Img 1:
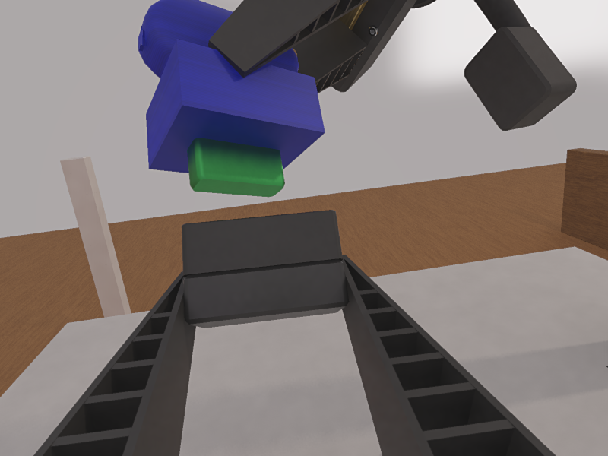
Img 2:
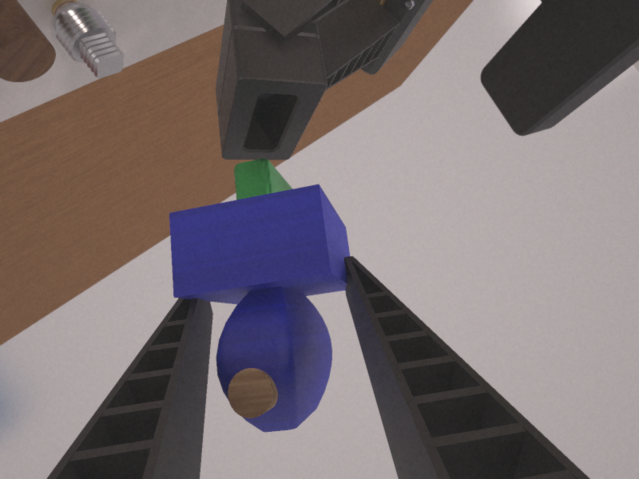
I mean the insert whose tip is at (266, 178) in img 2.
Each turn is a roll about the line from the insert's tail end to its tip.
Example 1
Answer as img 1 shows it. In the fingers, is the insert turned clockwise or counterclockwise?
clockwise

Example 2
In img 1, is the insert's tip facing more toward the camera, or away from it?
toward

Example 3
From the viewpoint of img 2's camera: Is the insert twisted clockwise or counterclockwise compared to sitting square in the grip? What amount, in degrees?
counterclockwise, 14.8 degrees

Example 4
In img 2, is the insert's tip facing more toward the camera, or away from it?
away

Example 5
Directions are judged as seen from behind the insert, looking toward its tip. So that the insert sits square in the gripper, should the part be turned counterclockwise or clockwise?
clockwise

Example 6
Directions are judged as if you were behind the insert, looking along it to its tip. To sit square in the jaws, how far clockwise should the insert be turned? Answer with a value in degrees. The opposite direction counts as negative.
14.8
